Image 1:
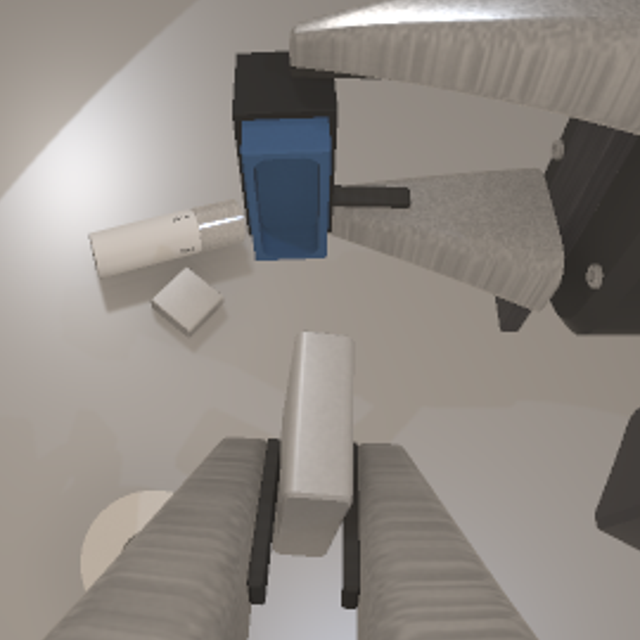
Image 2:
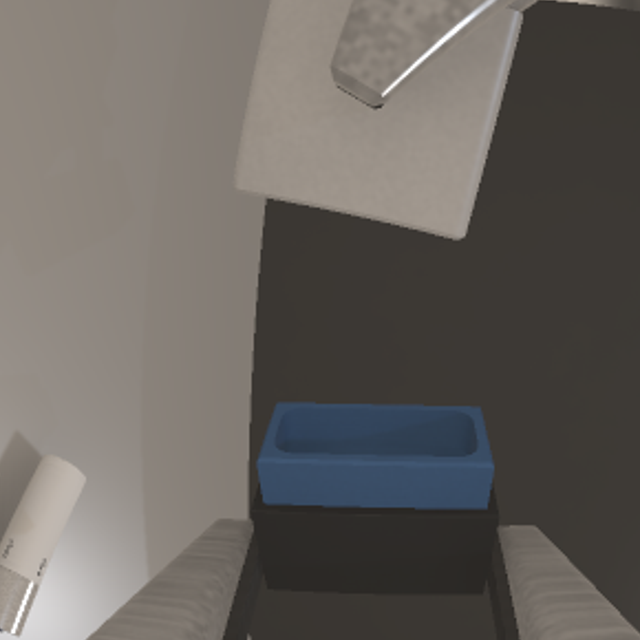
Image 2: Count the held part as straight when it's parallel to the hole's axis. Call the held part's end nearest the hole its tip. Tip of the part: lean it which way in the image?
Right
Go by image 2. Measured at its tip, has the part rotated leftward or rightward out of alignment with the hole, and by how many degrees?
Leftward, 12°
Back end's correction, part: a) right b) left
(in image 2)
b
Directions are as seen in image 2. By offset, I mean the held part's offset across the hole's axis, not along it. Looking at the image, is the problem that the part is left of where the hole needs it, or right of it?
It's left of it.
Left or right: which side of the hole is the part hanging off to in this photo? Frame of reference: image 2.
left
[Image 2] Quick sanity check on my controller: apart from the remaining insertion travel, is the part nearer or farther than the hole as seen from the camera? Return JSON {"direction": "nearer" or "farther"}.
{"direction": "nearer"}
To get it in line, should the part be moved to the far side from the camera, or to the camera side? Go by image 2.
To the far side from the camera, 3 mm.
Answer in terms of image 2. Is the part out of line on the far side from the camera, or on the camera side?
On the camera side, 3 mm.
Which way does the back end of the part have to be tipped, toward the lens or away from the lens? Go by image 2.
Toward the lens
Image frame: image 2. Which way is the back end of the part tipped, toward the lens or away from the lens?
Away from the lens
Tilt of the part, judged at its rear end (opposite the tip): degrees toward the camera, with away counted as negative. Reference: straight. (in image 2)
-5°
